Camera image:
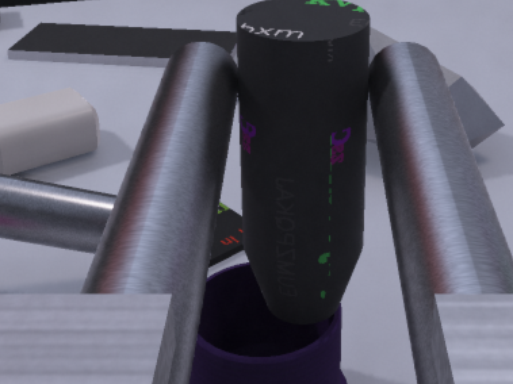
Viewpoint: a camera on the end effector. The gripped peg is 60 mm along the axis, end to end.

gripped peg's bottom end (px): (303, 300)
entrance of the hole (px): (262, 306)
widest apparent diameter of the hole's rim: 144 px
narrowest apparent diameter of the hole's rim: 93 px
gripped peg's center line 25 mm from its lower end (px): (303, 191)
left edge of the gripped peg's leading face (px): (266, 300)
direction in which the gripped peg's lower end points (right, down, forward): [0.00, 0.93, 0.38]
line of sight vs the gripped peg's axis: 52°
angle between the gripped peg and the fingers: 90°
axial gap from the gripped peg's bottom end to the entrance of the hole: 0 mm
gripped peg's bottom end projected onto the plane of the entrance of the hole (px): (303, 300)

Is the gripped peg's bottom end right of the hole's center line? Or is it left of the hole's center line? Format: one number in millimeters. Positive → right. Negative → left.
8

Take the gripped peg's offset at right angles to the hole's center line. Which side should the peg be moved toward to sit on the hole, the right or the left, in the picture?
left

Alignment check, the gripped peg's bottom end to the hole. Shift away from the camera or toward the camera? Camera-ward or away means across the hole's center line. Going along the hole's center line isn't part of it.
toward

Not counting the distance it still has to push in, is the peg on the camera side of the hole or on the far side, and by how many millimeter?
On the far side, 2 mm.
